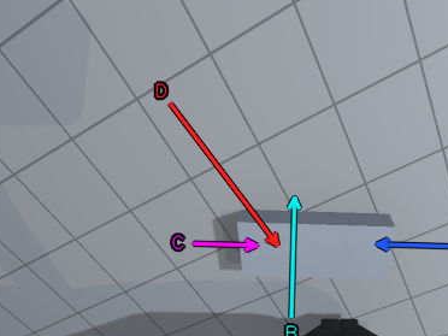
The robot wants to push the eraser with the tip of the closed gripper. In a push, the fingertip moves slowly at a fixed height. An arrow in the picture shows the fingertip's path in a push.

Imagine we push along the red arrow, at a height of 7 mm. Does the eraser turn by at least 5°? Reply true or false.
true
